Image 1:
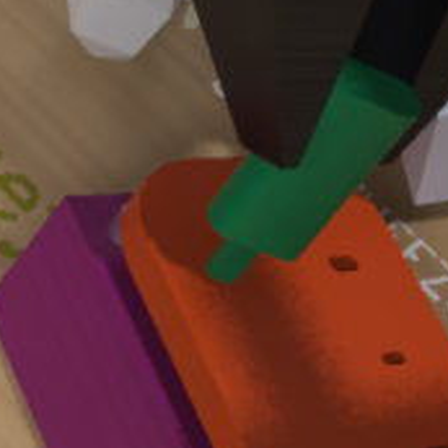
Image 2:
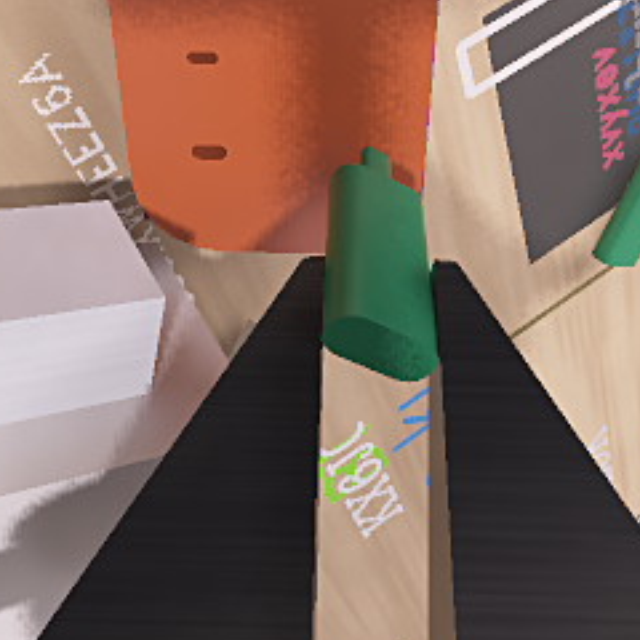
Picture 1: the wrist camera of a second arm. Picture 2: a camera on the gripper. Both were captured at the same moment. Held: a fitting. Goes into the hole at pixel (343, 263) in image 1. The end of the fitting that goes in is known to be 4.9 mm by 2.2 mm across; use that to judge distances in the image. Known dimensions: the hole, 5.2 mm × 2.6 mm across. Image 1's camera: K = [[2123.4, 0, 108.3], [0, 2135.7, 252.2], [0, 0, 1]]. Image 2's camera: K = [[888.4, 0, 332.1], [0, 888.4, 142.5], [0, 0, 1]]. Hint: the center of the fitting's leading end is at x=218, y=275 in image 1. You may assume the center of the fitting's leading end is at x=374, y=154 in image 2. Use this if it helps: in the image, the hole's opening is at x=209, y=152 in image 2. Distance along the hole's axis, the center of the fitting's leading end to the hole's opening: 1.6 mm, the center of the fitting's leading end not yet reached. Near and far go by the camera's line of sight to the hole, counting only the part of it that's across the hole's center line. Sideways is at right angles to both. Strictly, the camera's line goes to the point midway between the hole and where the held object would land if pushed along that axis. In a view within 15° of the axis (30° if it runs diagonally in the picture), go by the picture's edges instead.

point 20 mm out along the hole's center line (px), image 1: x=426, y=176
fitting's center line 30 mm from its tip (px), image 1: x=339, y=125
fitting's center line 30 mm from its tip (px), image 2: x=379, y=302
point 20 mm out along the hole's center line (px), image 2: x=187, y=236
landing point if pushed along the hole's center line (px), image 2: x=374, y=149
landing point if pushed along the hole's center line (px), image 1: x=212, y=282

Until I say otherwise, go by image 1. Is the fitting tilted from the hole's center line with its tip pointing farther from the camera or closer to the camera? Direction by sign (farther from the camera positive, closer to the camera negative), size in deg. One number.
-1

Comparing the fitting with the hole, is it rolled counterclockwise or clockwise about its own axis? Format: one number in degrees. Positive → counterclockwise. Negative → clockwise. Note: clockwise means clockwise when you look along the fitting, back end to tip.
-29

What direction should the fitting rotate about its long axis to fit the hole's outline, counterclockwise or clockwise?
counterclockwise

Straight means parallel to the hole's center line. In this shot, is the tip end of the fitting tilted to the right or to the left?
It's tilted to the right.

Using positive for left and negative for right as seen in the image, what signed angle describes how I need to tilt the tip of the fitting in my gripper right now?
2°

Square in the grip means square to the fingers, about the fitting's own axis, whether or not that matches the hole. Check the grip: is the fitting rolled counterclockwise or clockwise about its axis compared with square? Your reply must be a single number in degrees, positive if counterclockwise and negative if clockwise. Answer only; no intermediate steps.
-29

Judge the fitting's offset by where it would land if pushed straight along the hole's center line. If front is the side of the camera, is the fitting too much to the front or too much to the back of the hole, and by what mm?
Too much to the front, 22 mm.
